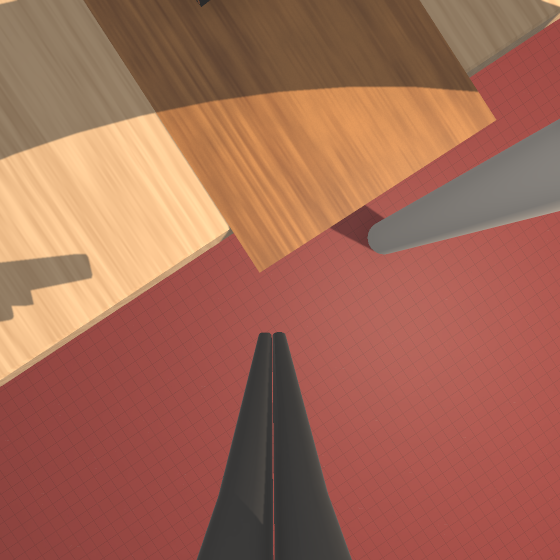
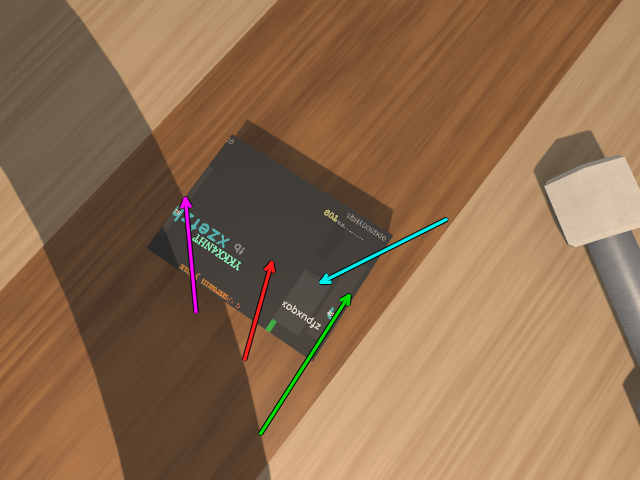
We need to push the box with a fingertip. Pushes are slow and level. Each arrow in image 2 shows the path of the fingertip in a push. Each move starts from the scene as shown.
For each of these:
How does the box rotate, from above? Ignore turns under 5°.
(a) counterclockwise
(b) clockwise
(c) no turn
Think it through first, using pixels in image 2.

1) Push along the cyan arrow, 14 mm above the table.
Center of mass: (272, 246)
Path: (446, 219) to (321, 282)
Looking along the push, its line passes 34 mm left of the center of mass.
Pushing on the left turns it clockwise.
Answer: b

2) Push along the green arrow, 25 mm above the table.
Center of mass: (272, 246)
Path: (260, 433) to (349, 295)
Looking along the push, its line passes 56 mm right of the center of mass.
Pushing on the right turns it counterclockwise.
Answer: a
